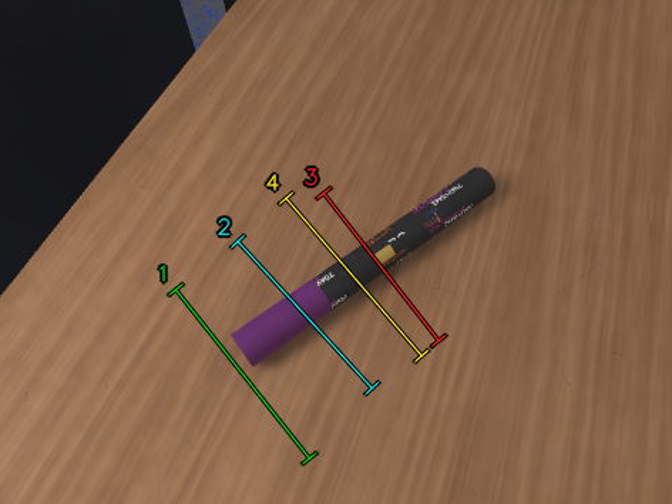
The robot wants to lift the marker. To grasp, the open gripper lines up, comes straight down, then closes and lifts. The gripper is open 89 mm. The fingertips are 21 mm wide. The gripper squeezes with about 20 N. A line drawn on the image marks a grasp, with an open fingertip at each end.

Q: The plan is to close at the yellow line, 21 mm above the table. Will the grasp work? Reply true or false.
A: false
